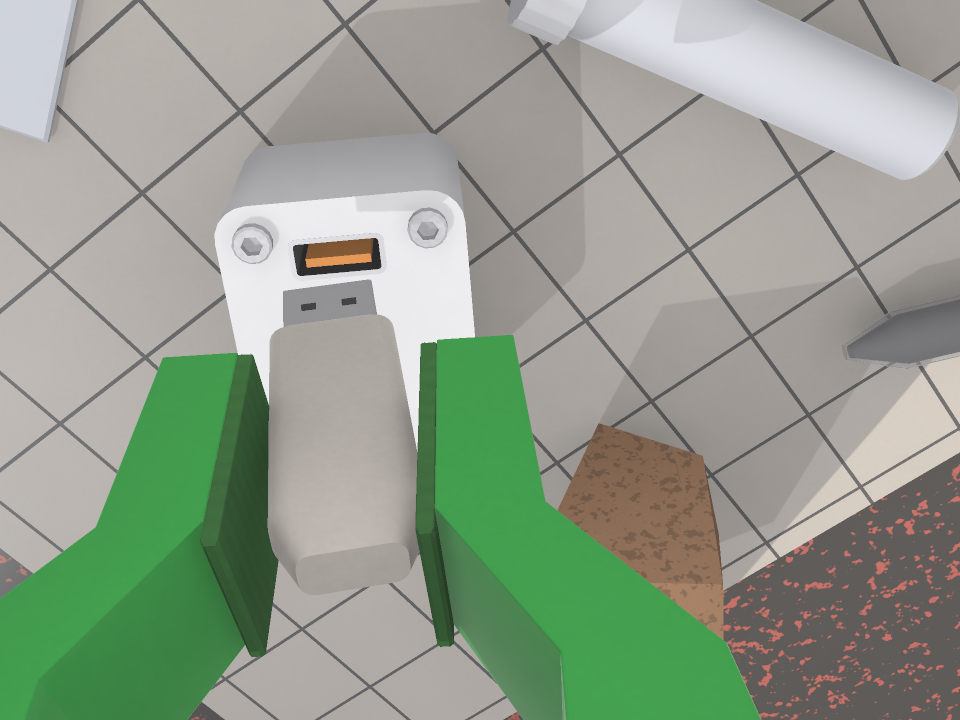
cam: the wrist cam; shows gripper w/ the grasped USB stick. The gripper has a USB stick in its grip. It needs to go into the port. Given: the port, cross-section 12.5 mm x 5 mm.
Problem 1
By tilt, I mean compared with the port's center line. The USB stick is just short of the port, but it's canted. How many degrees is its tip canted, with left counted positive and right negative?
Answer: +6°

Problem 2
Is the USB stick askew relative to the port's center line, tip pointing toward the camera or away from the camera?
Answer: Toward

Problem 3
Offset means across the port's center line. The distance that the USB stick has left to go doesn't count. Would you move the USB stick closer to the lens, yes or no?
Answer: Yes

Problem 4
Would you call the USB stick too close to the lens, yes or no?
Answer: No

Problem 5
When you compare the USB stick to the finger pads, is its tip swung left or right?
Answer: Left

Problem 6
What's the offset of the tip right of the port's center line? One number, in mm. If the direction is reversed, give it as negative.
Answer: -0.2
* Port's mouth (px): (337, 257)
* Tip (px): (329, 298)
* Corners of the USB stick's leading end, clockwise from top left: (282, 290), (371, 278), (375, 306), (287, 318)
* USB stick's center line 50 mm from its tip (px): (351, 542)
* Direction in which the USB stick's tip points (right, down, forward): [-0.16, -0.52, 0.84]
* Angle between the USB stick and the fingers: 15 deg
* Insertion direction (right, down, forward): [-0.06, -0.48, 0.87]
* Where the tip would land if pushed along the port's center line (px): (335, 261)
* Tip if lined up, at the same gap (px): (331, 294)
